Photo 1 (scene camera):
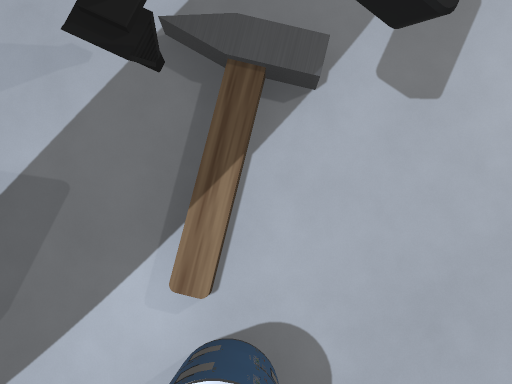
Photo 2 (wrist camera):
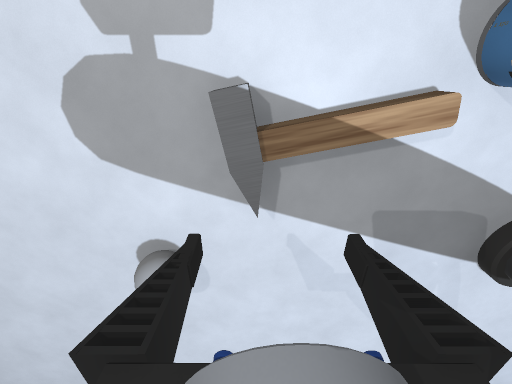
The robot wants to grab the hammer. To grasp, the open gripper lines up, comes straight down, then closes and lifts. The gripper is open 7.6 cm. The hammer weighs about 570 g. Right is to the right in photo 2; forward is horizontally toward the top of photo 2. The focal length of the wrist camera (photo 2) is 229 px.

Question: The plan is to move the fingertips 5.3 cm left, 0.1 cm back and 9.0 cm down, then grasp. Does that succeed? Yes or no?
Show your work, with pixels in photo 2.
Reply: Open fingertips: (163, 178) and (249, 178)
Their height above the table: 1.6 cm
Way in: a finger hits the hammer at (255, 191).
Answer: No

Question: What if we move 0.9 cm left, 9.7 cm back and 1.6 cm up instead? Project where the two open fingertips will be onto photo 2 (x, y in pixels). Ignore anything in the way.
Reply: (200, 375) and (314, 375)

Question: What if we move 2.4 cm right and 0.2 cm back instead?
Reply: (247, 247) and (389, 247)

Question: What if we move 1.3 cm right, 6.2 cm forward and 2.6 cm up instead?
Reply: (204, 140) and (453, 141)
